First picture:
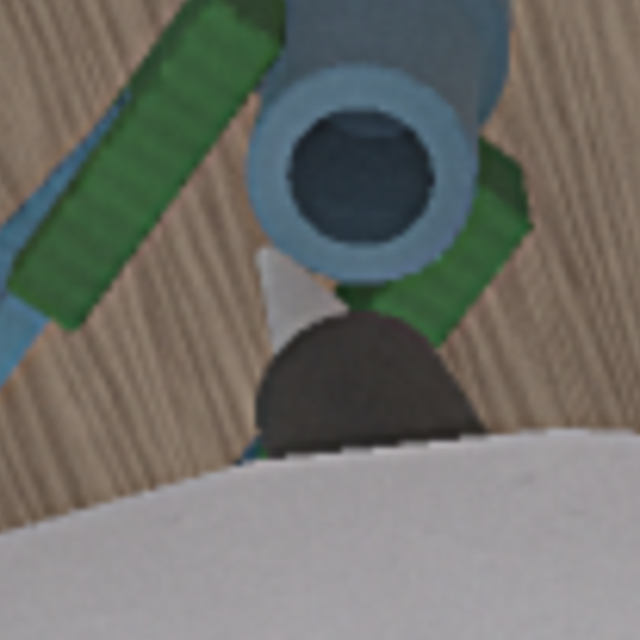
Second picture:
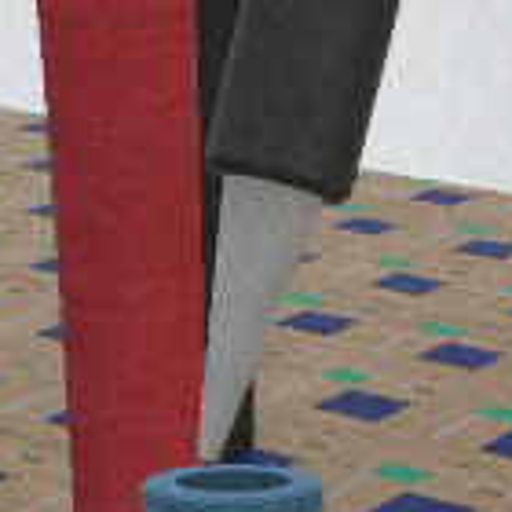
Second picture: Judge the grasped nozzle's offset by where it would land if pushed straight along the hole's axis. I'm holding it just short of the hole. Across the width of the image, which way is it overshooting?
To the left.
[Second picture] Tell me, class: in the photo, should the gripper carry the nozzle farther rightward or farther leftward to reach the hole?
It should carry it farther rightward.
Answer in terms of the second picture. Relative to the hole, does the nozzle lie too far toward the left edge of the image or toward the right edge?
It lies too far toward the left edge.
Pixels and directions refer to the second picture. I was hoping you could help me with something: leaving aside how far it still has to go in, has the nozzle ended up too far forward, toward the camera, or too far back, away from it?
forward
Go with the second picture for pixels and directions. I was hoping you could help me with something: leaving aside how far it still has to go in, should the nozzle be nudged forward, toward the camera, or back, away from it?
back
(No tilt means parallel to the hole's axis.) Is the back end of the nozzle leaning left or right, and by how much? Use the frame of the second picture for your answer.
Right, 15°
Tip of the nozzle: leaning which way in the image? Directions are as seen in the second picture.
Left
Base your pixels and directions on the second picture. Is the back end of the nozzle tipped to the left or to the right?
right
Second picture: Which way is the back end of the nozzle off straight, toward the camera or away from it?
Away from the camera, by 9°.
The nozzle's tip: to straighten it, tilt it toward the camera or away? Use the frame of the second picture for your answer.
Away, by 9°.
